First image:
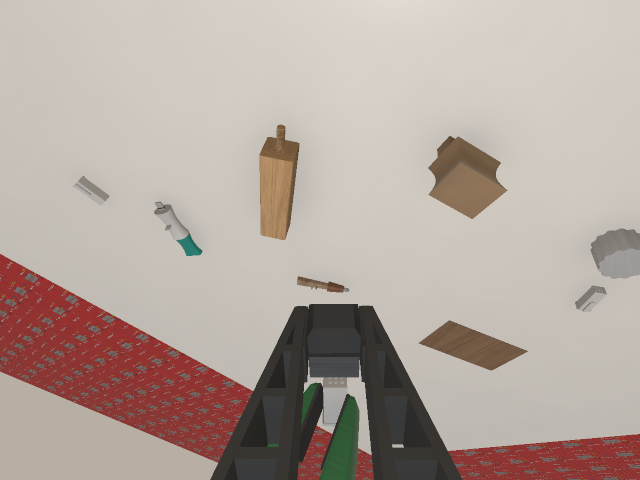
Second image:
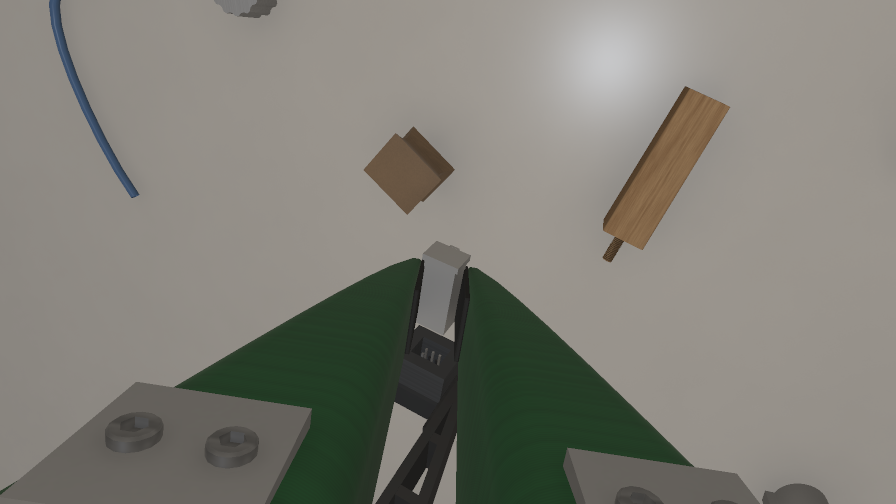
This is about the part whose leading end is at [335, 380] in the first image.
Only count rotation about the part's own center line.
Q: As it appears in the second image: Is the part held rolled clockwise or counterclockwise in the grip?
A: Clockwise
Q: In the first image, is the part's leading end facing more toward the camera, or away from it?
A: Toward
